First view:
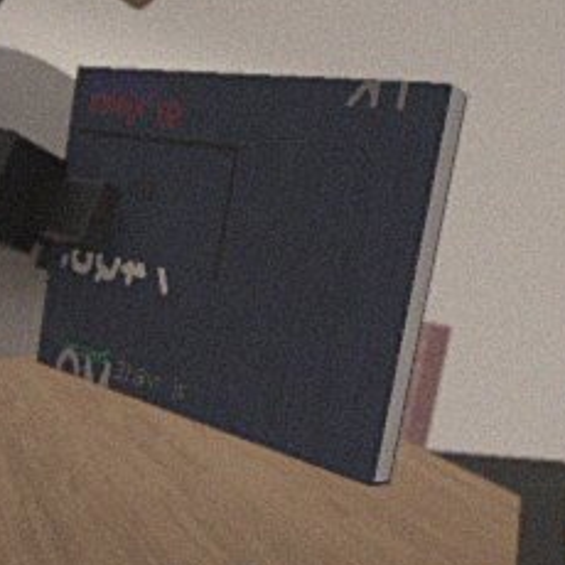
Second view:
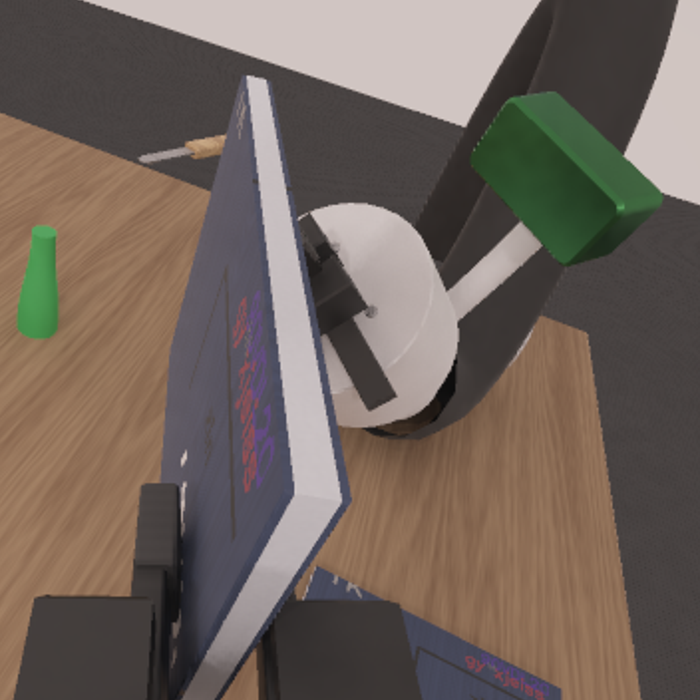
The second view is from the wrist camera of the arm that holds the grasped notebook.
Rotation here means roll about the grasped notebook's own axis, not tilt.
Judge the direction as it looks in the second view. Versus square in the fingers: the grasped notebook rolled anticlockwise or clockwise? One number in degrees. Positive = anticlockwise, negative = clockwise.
-15
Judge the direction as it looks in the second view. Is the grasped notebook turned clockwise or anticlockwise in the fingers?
clockwise
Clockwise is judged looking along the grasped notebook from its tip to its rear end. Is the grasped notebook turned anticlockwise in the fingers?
yes
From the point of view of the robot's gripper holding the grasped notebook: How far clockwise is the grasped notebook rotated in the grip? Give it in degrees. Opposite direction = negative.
15
